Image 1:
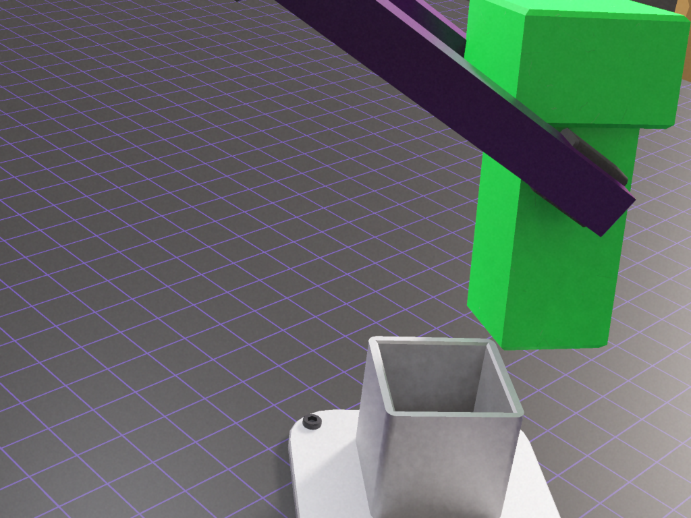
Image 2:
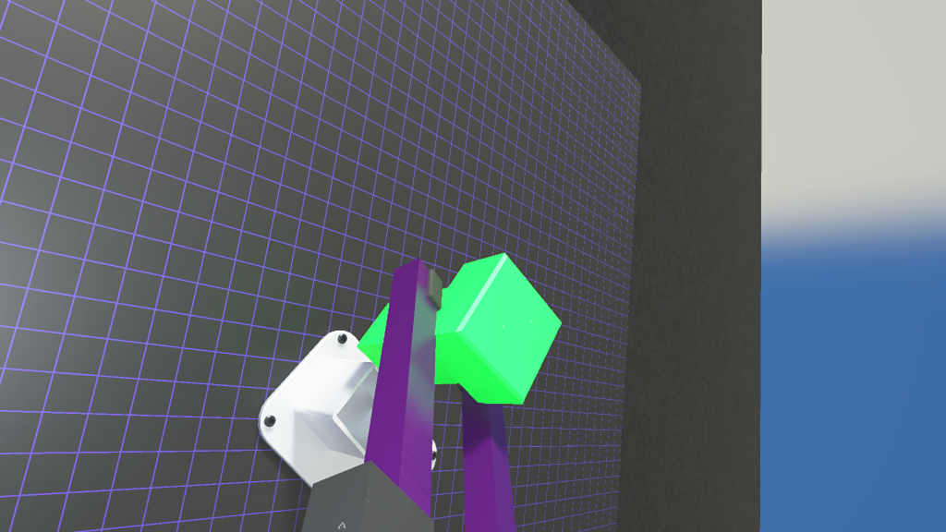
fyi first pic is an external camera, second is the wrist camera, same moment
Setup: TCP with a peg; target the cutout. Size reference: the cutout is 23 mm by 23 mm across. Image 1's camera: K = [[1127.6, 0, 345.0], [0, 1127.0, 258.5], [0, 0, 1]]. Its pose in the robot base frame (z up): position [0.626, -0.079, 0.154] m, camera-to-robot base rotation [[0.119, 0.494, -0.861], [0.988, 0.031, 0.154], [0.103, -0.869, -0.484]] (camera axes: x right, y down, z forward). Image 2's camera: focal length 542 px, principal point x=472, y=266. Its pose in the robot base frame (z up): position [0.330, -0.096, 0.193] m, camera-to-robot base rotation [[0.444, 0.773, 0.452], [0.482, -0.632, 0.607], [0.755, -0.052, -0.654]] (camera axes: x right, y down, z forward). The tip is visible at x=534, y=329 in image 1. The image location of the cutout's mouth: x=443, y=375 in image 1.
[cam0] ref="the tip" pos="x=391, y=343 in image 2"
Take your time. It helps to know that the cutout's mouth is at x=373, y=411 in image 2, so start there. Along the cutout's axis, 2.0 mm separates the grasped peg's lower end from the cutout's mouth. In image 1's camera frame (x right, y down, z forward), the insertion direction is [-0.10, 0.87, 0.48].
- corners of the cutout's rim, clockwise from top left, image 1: x=378, y=341, x=486, y=343, x=514, y=411, x=395, y=409
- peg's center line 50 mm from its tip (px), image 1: x=563, y=94
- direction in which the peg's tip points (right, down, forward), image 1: [-0.06, 0.94, 0.33]
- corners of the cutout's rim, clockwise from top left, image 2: x=375, y=367, x=405, y=407, x=371, y=455, x=337, y=416
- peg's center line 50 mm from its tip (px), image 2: x=476, y=331
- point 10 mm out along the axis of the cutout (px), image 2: x=390, y=414
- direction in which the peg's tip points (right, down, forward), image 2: [-0.66, 0.18, 0.73]
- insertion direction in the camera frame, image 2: [-0.76, 0.05, 0.65]
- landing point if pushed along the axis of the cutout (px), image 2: x=387, y=343
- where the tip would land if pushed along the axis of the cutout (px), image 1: x=532, y=337
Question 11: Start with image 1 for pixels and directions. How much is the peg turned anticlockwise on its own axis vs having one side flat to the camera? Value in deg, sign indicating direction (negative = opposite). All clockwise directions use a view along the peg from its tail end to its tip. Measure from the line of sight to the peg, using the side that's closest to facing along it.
23
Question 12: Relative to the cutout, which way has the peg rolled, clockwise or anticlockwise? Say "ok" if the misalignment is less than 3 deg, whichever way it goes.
anticlockwise
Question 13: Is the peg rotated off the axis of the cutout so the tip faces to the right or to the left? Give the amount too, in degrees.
right, 4 deg
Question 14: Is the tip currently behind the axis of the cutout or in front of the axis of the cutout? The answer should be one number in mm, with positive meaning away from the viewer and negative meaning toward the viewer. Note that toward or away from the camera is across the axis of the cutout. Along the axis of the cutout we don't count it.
20.6
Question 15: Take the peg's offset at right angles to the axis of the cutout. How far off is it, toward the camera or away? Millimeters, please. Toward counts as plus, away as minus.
-20.6 mm
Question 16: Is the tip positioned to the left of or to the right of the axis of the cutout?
right
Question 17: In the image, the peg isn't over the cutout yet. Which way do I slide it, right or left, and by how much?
Left, 16.1 mm
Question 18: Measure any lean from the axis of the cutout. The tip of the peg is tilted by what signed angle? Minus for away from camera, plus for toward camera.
+9°
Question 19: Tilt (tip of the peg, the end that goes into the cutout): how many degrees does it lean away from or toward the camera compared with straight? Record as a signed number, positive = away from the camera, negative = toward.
-9°
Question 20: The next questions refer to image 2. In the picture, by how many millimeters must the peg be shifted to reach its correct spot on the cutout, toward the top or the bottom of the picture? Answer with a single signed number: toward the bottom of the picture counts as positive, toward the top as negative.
+26.1 mm
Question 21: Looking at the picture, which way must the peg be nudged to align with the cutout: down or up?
Down
